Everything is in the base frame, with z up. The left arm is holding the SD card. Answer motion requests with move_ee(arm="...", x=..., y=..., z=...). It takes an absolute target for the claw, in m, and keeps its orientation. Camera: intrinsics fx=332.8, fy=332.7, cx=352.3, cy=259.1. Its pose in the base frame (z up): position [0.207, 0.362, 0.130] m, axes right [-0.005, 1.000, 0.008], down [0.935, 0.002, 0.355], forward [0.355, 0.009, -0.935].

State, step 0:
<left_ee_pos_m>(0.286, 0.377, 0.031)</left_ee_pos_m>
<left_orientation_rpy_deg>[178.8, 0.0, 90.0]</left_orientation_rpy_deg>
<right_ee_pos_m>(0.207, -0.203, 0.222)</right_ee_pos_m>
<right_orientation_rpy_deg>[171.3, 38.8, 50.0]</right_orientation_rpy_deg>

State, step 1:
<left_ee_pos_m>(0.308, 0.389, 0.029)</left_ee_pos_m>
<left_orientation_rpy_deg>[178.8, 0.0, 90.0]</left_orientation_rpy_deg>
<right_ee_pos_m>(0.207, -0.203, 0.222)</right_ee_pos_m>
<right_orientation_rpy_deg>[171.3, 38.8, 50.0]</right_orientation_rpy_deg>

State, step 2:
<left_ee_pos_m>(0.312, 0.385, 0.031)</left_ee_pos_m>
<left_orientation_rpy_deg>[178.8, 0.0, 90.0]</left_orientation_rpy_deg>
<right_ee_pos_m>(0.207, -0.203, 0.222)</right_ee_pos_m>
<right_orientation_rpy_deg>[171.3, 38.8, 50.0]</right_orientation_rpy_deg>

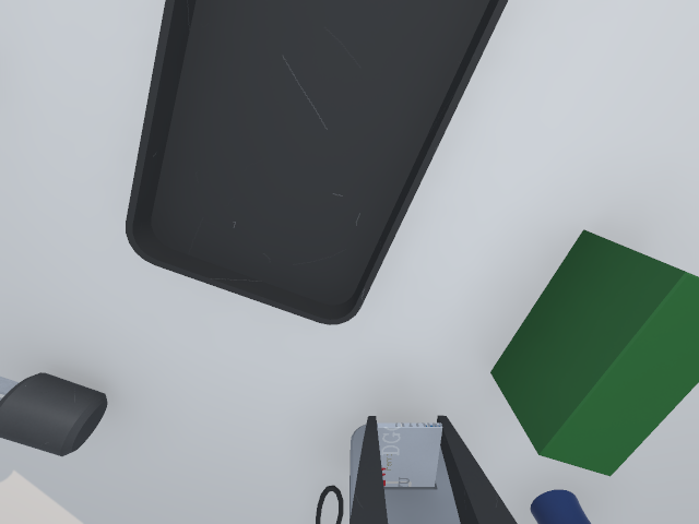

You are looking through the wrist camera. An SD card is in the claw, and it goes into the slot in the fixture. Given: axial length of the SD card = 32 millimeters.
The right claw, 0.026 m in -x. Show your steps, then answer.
Now at (0.207, -0.203, 0.222)
Move by (-0.026, 0.000, 0.000)
x: 0.207 - 0.026 = 0.181
y: -0.203 + 0.000 = -0.203
z: 0.222 + 0.000 = 0.222
Answer: move_ee(arm="right", x=0.181, y=-0.203, z=0.222)
